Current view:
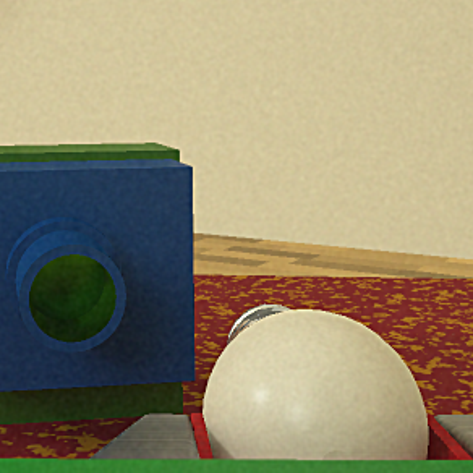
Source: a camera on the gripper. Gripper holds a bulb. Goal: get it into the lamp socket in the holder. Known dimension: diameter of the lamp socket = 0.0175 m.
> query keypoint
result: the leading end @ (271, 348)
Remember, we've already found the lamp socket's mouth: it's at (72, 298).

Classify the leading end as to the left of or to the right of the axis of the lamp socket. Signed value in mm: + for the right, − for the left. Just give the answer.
34.9
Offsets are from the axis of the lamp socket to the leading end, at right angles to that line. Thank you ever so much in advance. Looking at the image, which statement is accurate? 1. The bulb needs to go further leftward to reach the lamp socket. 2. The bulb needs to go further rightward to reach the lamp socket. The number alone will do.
1
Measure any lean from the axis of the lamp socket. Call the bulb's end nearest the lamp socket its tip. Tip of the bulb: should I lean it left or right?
Left.
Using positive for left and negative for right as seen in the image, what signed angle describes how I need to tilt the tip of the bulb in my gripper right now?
9.4°
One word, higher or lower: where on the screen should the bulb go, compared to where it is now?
higher
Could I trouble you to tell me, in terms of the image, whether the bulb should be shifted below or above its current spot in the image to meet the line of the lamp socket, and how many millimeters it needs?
Above, 6.2 mm
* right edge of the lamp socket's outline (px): (116, 297)
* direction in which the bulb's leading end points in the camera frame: [0.03, 0.01, 1.00]
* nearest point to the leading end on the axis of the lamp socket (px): (82, 321)
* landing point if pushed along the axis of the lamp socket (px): (243, 323)
